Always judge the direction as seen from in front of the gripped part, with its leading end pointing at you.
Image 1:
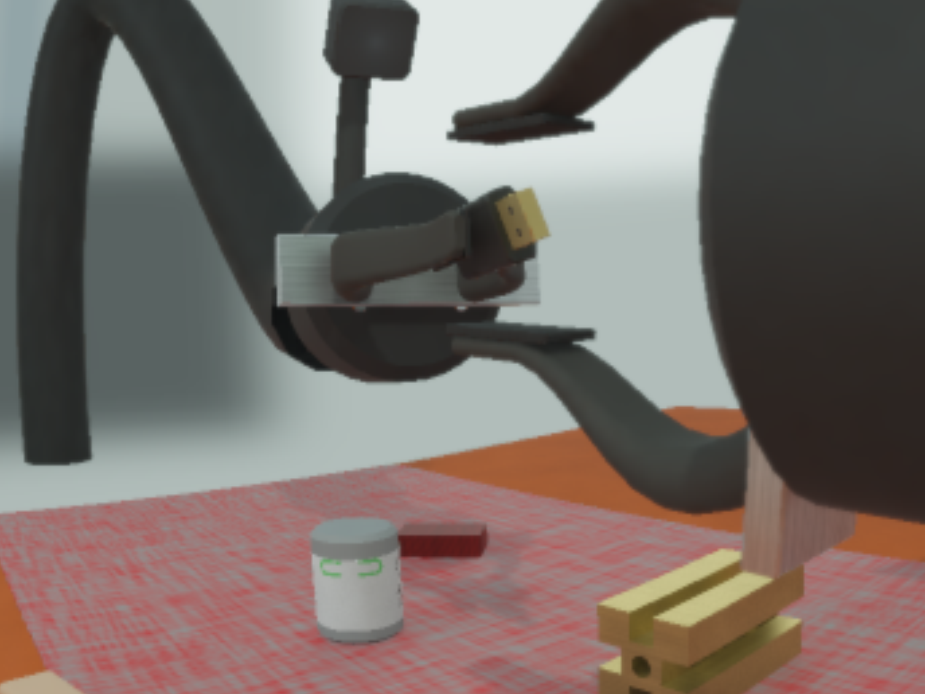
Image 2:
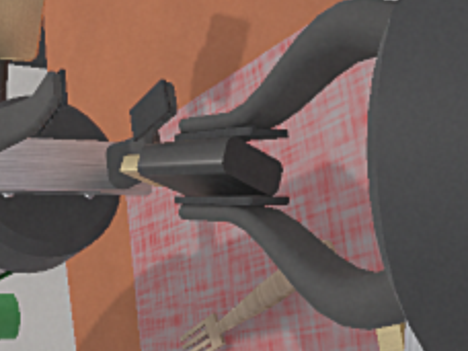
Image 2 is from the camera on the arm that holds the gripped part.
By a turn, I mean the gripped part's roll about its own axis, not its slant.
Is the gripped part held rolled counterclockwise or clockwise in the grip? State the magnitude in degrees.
Counterclockwise, 19.5 degrees

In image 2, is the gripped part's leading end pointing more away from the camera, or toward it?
Away

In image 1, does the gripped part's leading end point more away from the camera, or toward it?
Toward
